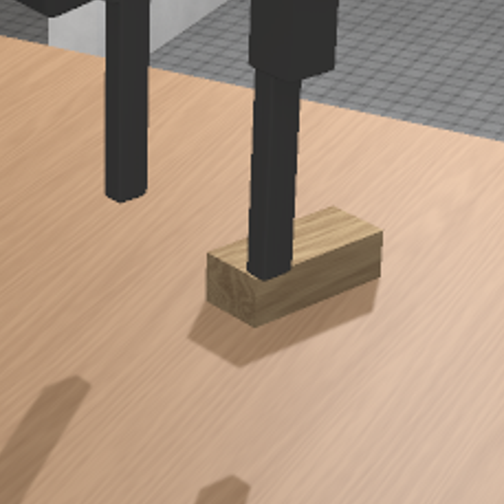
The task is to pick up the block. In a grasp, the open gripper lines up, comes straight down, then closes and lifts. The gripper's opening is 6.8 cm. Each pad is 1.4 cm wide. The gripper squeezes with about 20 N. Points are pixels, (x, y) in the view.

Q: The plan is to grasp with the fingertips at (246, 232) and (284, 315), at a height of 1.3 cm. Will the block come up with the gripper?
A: Yes.
